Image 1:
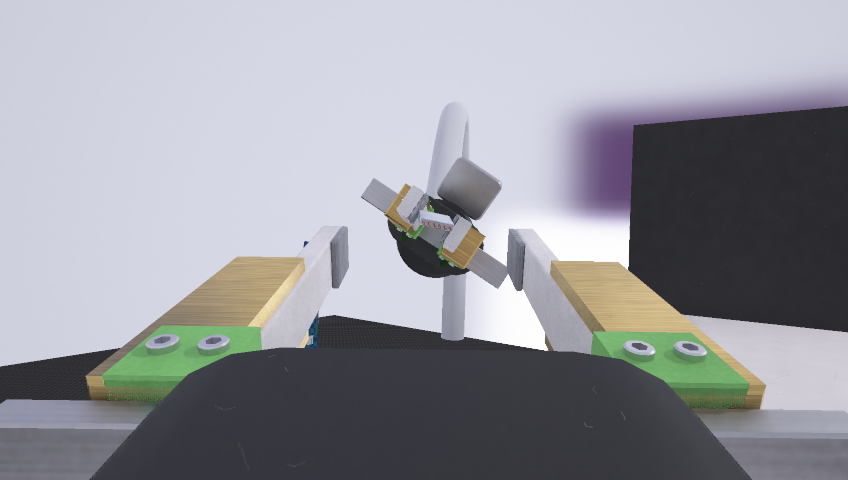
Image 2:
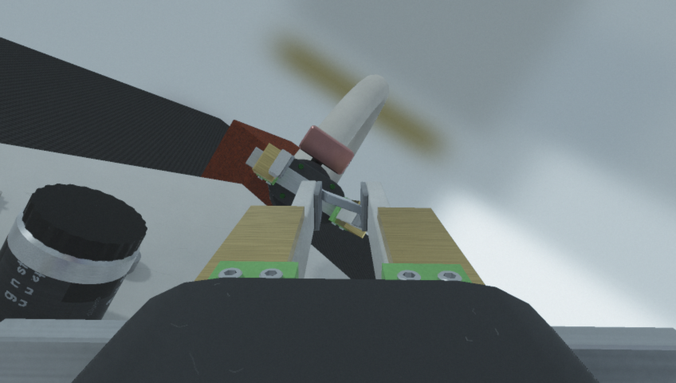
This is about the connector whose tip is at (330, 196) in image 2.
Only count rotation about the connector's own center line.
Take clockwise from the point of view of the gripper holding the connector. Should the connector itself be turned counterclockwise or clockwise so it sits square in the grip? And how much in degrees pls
20.2 deg counterclockwise
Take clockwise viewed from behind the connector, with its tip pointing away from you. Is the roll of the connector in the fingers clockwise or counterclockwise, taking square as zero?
Clockwise
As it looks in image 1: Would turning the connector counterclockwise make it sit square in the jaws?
No
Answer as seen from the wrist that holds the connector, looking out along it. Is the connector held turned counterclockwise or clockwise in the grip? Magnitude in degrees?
20.2 deg clockwise
